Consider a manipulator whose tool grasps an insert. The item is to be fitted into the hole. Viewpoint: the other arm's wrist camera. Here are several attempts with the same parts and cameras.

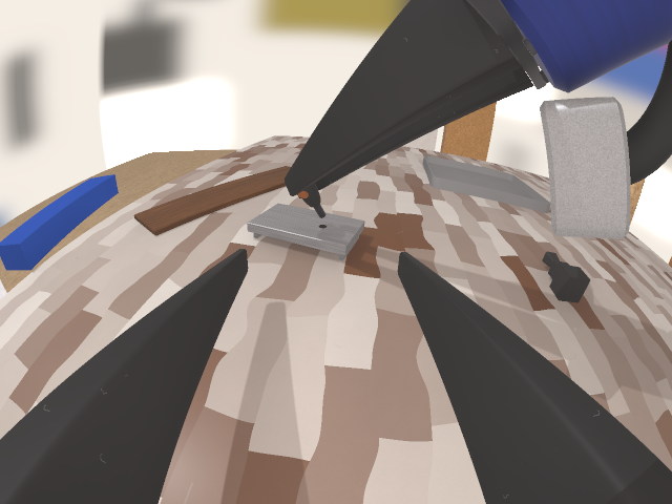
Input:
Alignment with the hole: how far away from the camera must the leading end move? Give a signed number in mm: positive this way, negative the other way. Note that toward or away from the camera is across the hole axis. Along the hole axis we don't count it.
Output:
-2
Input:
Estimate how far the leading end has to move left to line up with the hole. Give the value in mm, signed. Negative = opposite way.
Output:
0

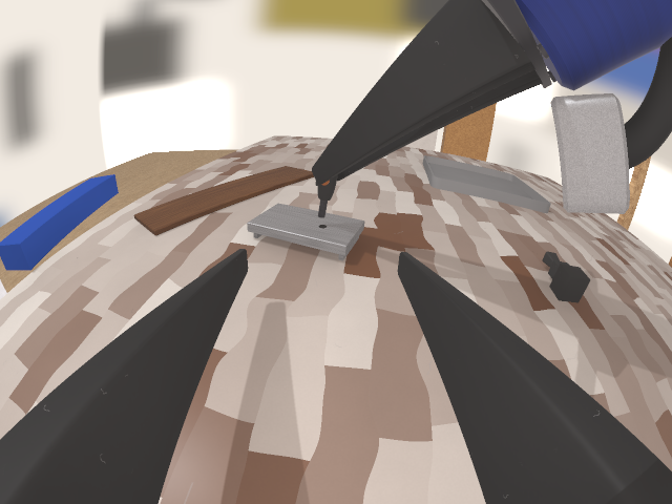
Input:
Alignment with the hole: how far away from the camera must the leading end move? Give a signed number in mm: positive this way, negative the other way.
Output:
-1
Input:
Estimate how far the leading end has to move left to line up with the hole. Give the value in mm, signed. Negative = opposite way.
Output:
-1

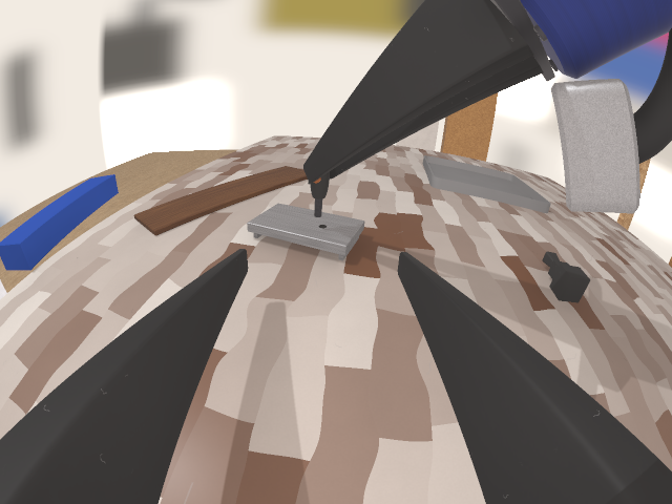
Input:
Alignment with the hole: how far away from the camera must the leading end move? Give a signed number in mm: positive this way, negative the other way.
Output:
4
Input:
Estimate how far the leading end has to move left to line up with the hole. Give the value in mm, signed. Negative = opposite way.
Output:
-3

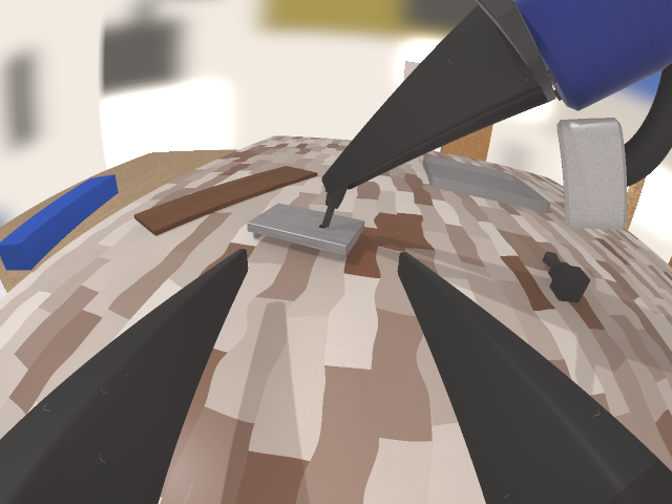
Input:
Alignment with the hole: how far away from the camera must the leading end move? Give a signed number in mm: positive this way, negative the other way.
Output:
4
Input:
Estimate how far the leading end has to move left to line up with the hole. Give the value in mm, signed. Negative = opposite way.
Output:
2

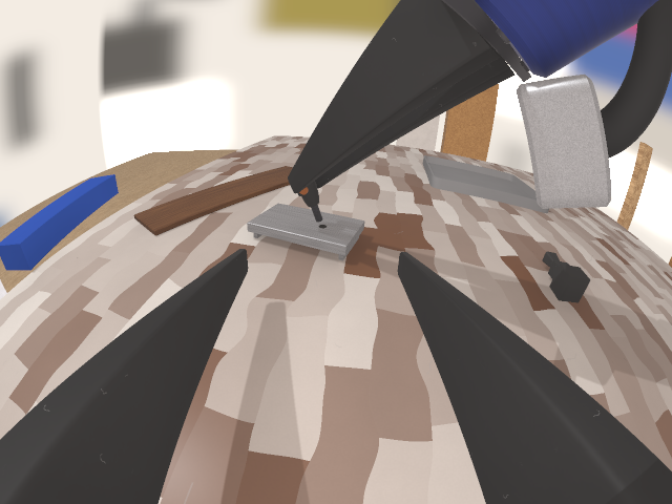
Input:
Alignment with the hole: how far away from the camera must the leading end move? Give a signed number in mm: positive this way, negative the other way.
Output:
-2
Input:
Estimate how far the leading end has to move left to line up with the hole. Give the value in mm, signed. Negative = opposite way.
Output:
-2

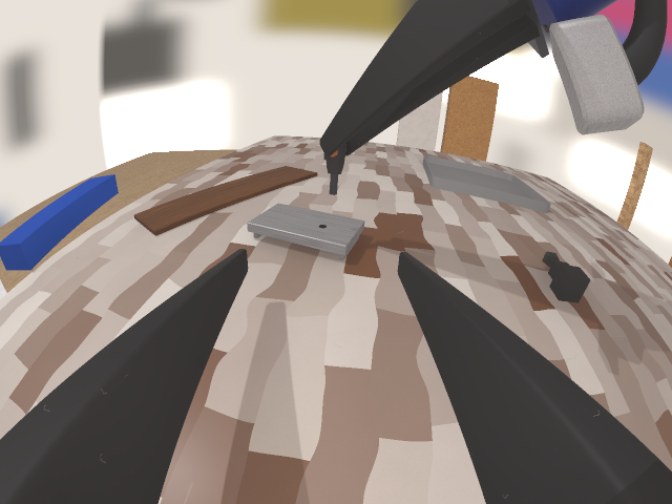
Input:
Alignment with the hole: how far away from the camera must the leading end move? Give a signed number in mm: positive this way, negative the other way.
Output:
3
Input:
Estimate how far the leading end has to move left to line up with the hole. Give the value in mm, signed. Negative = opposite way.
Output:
5

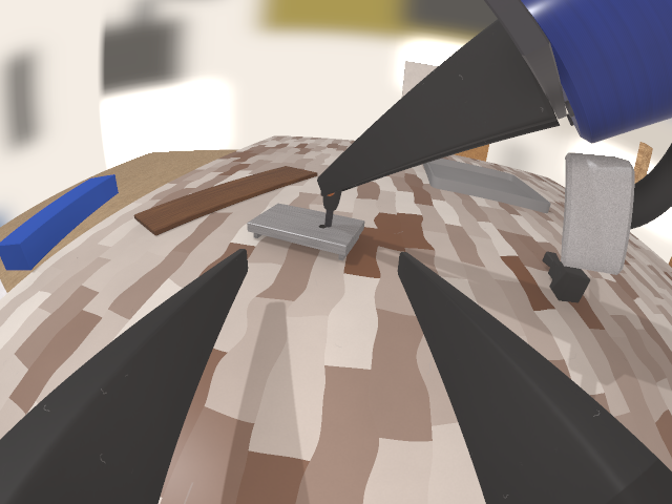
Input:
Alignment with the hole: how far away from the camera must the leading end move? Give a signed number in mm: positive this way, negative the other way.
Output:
0
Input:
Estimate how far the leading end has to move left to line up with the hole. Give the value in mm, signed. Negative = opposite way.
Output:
3

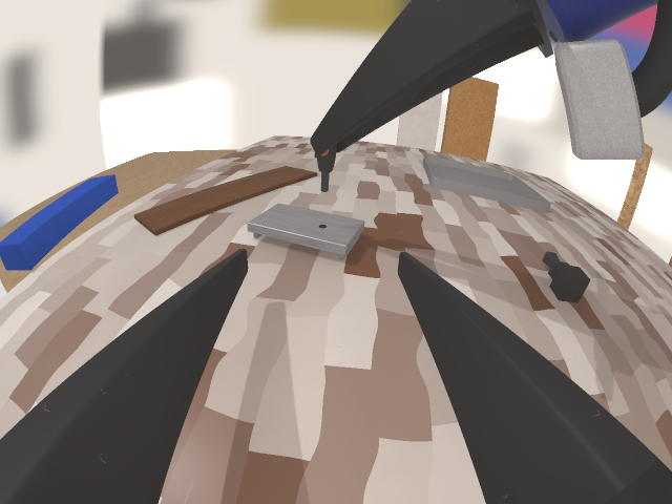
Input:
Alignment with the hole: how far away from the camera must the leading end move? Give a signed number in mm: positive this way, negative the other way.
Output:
0
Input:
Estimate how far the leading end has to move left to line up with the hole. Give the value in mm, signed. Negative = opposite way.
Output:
0
